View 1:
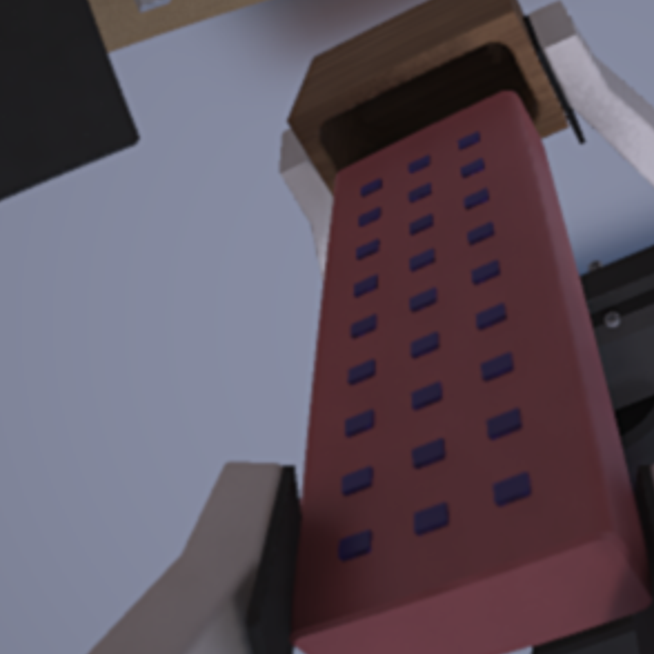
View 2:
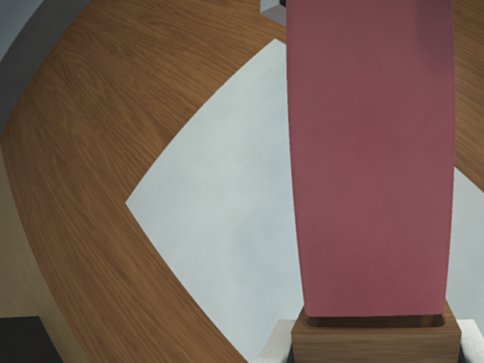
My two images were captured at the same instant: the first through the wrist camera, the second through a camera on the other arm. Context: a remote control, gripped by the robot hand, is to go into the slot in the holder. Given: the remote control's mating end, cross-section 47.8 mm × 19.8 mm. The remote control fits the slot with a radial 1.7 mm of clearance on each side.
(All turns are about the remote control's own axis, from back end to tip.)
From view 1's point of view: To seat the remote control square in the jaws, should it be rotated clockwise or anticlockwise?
clockwise
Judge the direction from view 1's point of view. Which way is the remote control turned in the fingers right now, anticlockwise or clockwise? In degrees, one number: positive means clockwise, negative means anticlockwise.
-27.0
